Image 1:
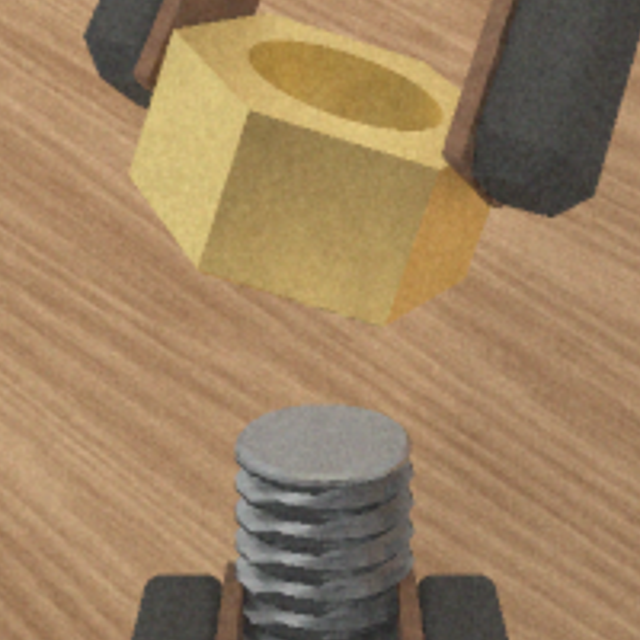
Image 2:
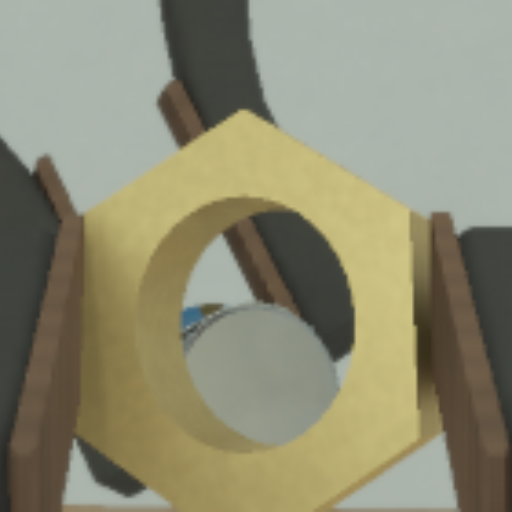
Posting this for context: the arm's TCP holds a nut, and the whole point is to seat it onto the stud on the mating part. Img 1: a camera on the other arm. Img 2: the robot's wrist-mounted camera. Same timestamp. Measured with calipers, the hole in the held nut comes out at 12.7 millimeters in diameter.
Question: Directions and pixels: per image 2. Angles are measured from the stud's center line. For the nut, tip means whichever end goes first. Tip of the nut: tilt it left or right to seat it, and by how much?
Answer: Left by 19.7°
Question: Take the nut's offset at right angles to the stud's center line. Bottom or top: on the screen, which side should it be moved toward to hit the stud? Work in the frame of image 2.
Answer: bottom
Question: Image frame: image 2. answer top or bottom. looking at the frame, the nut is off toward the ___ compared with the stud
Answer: top
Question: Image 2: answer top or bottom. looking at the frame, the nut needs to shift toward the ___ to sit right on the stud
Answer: bottom
